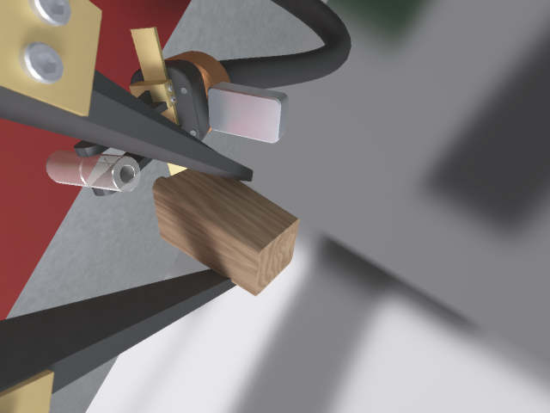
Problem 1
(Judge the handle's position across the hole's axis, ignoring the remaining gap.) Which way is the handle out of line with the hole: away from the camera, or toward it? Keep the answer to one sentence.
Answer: It is out of line away from the camera.

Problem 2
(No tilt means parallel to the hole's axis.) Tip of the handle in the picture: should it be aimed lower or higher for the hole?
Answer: lower

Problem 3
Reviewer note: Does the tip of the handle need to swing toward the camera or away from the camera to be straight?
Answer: The tip needs to swing 9.5° toward the camera.

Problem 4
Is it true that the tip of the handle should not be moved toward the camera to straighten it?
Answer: No

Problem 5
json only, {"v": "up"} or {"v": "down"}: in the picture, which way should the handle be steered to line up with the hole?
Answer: {"v": "up"}

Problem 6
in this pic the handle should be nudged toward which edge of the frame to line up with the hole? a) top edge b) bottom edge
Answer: a

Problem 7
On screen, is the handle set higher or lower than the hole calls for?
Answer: lower
